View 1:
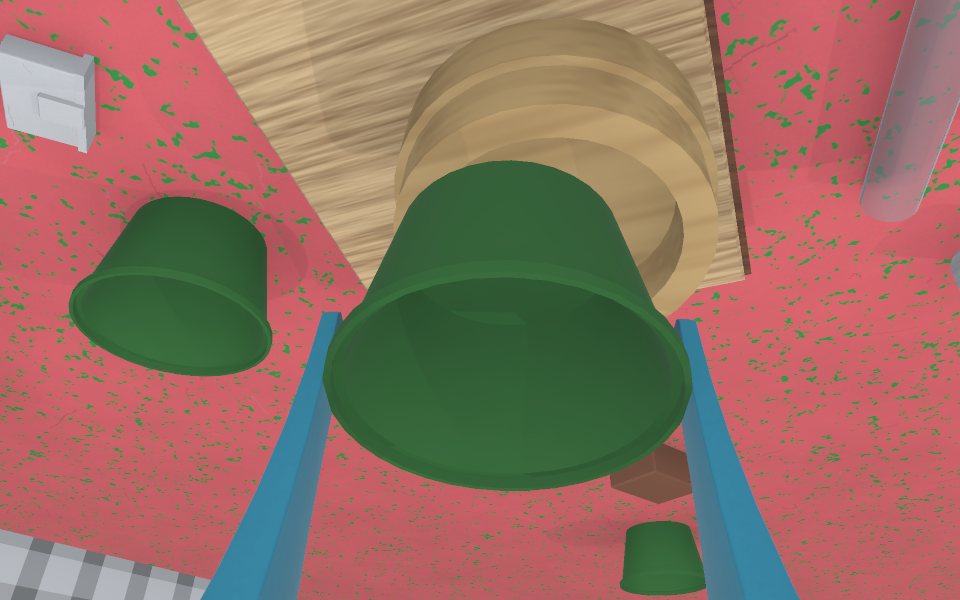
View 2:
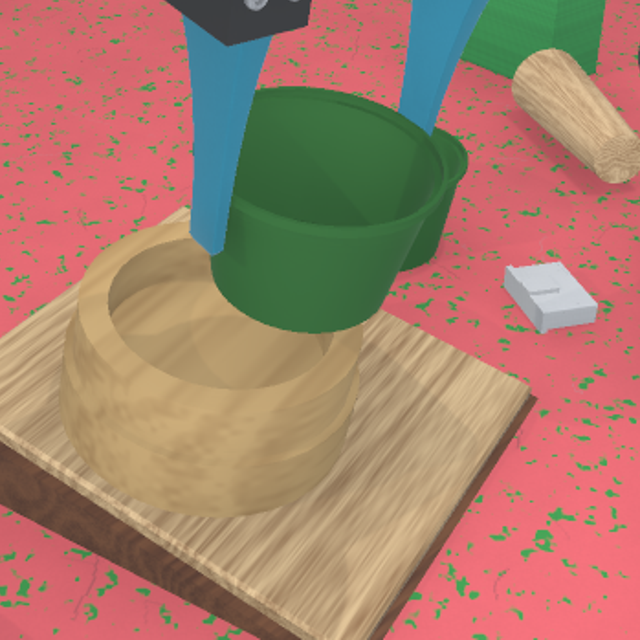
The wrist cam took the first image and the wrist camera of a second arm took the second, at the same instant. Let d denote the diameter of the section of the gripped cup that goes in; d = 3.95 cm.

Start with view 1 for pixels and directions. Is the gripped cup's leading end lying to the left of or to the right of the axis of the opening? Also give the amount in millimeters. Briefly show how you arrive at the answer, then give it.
Leading end at [508, 251], opening at [552, 247]
Gap along the axis ≈ 16.8 mm
Pushed straight in, it lands at [512, 194]
Its miss has a component of 41.6 px to the left
Scale that way ≈ 4.98 px/mm
Offset = 41.6 / 4.98 = 8.4 mm
So: 8.4 mm left
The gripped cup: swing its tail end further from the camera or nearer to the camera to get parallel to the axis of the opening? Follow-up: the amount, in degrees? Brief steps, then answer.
If it were straight, the gripped cup would be seen about 42° from end-on
It's seen about 43° from end-on
Its tail end leans 43 - 42 = 1° further from the camera, so its leading end points nearer to the camera
So: 1° nearer
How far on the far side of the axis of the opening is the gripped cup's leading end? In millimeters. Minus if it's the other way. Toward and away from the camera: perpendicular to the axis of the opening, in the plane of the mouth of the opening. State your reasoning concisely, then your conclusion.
View 1: leading end at [508, 251], opening at [552, 247]
View 2: leading end at [299, 273], opening at [222, 307]
Let g be the gap along the axis, d the offset away from view 1's camera, and s the offset to the right in view 1
s ≈ -8.4 mm
In view 1 it looks 0.8 mm out along the axis: 0.66 g + 0.75 d + 0.03 s = 0.8
In view 2 it looks 15.4 mm across the axis (right is positive): -0.7 d - 0.72 s = 15.4
Solving: g = 16.8 mm, d = -13.4 mm
So: -13.4
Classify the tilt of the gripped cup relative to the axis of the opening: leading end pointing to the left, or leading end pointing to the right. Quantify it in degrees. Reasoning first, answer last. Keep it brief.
Leading end at [508, 251]
30 mm back along its center line: [505, 388]
If it were straight, that would be at [499, 385]
The difference has a component of 6.4 px to the right
At about 6.69 px/mm, that's 6.4 / 6.69 = 1.0 mm
Its tail end leans asin(1.0 / 30) = 2° that way, so its leading end points to the left
So: 2° left
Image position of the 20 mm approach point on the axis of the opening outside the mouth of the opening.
[552, 317]
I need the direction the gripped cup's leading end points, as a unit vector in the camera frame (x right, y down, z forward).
[0.04, -0.73, 0.69]
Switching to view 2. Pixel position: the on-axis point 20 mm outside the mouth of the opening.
[235, 239]
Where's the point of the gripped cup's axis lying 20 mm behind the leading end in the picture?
[312, 200]
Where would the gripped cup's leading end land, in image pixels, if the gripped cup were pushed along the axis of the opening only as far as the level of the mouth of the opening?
[286, 330]
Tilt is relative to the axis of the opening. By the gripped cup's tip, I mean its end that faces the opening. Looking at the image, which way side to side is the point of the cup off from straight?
Right
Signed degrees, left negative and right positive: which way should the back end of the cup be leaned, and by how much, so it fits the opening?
+2°
